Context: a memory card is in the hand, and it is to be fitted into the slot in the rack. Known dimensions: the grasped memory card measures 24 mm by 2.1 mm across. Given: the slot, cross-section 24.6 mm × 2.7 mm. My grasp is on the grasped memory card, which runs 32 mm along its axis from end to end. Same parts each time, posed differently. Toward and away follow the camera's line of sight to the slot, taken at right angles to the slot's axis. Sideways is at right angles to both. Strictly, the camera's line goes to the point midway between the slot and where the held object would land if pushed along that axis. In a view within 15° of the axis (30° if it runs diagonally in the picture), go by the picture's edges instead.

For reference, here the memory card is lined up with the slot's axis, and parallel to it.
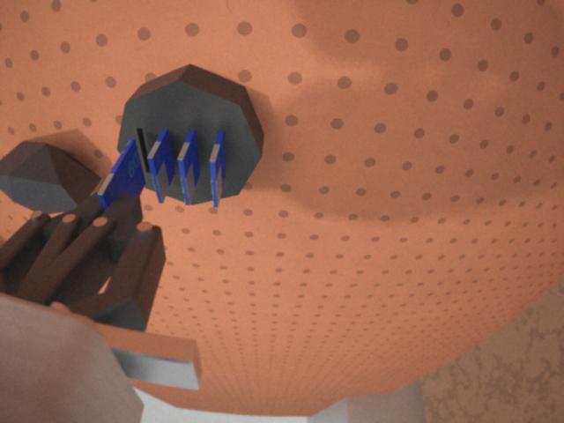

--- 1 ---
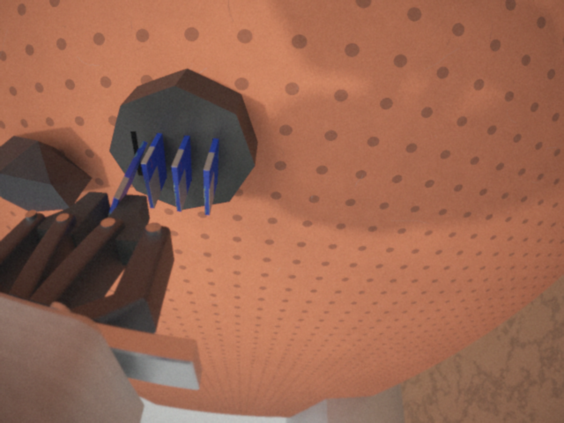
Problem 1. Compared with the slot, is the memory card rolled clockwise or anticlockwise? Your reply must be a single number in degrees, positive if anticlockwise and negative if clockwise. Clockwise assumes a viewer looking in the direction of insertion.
-25

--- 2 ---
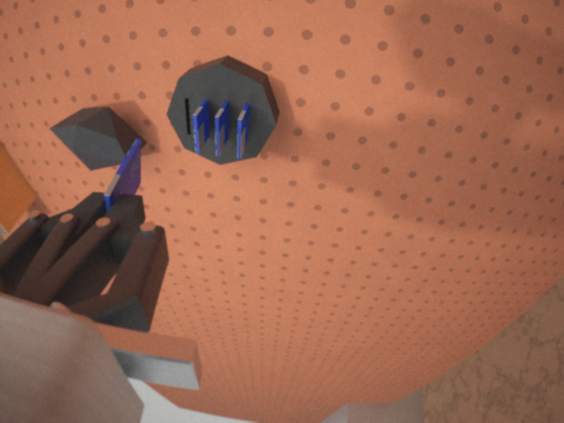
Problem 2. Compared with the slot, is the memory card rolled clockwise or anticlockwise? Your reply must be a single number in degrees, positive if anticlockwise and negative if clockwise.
-12

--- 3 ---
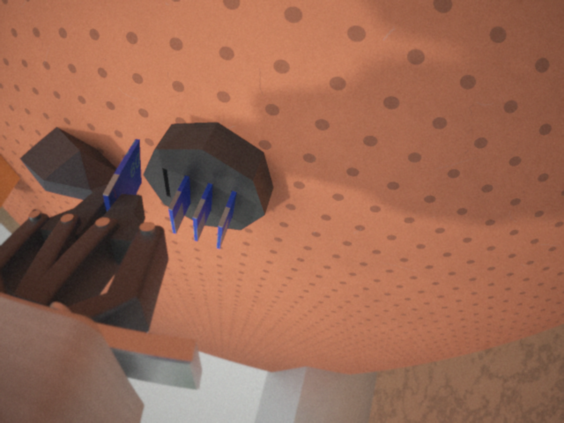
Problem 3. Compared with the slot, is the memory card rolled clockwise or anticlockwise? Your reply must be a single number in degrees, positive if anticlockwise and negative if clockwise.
-2

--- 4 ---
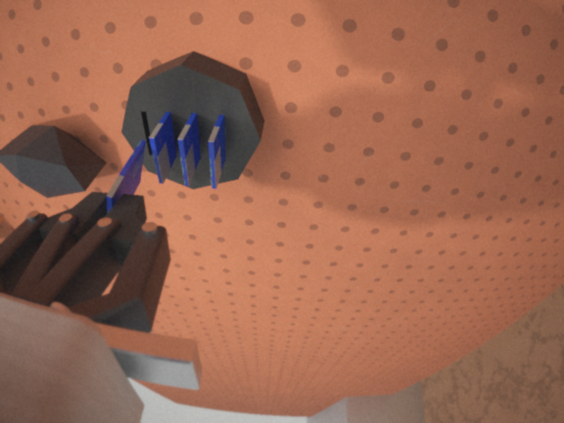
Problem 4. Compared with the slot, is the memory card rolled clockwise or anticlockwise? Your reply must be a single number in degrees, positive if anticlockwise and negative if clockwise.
-18

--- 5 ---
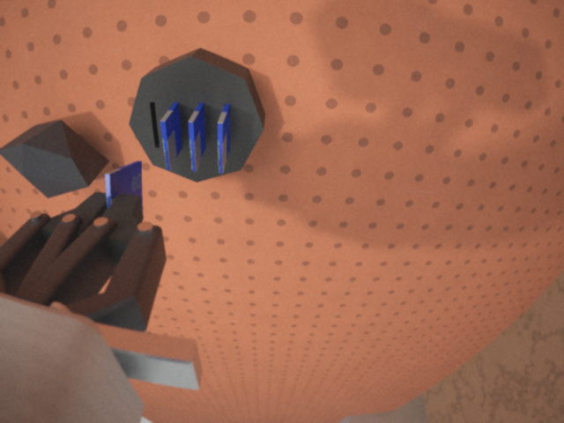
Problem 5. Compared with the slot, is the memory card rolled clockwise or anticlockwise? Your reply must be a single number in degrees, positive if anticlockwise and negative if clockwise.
0

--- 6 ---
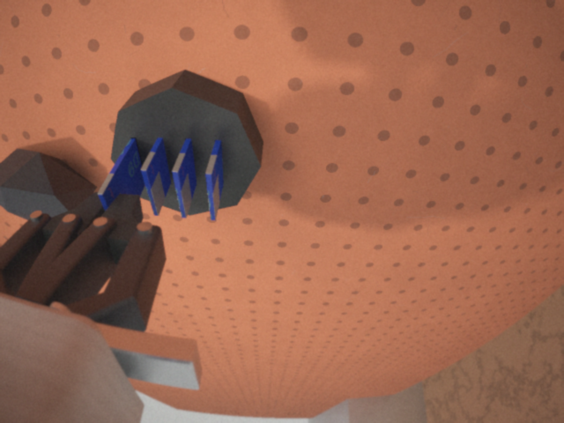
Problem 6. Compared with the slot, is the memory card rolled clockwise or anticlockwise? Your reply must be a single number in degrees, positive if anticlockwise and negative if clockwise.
0

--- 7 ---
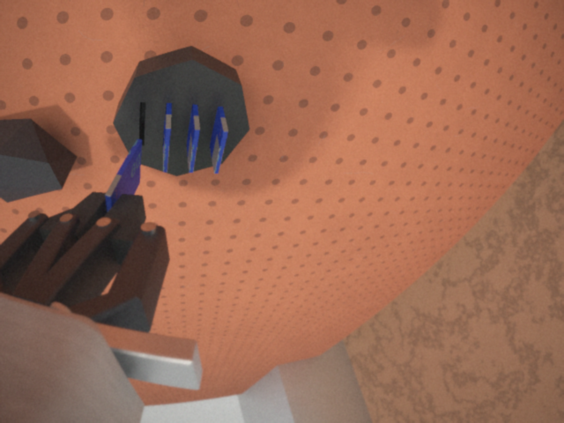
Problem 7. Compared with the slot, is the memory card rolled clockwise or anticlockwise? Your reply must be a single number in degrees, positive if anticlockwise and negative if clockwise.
-2
